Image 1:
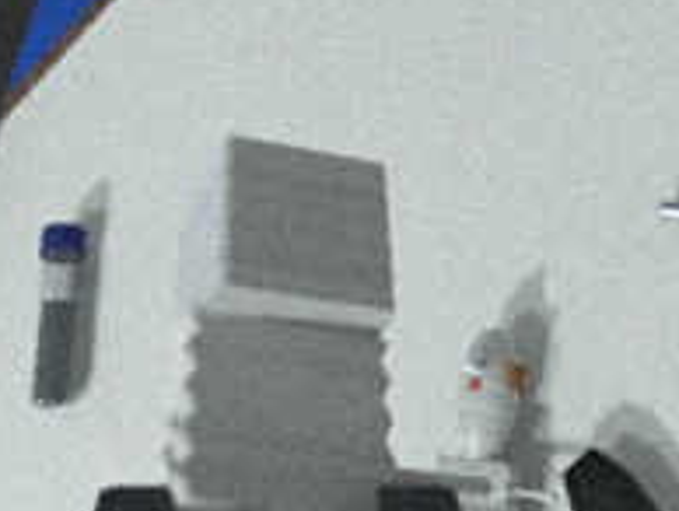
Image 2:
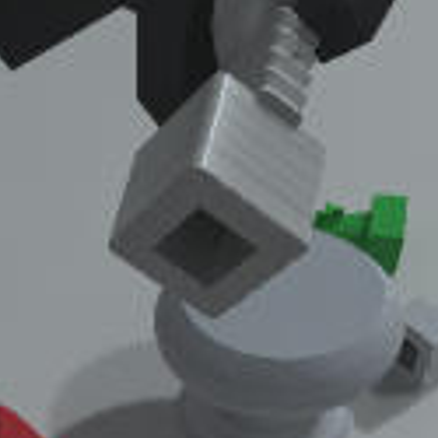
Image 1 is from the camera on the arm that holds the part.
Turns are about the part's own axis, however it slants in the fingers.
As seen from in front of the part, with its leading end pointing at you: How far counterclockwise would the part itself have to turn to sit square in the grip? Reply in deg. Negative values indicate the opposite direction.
-18

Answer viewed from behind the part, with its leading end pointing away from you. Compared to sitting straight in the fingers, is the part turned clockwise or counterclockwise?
clockwise
